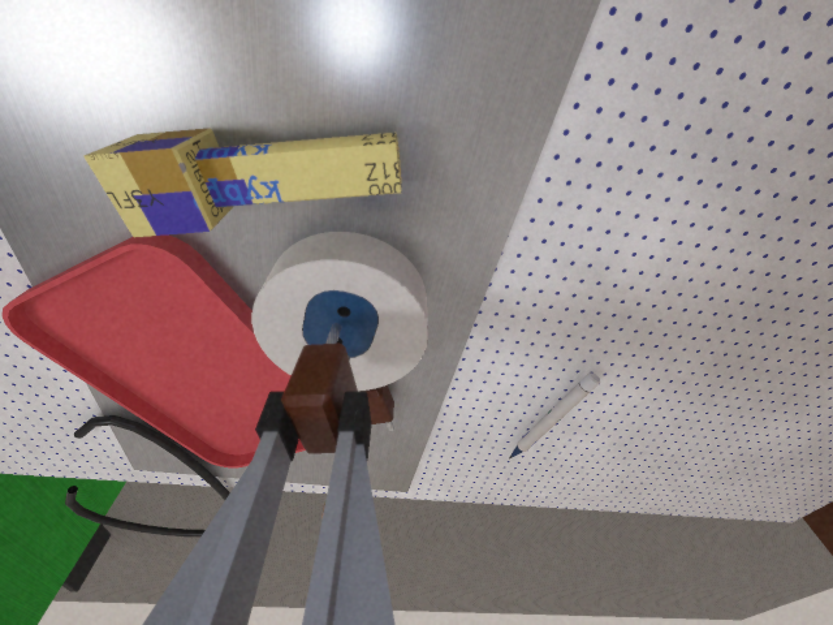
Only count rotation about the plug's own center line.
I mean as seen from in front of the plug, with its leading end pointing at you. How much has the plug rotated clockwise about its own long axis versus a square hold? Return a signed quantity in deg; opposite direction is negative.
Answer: 5
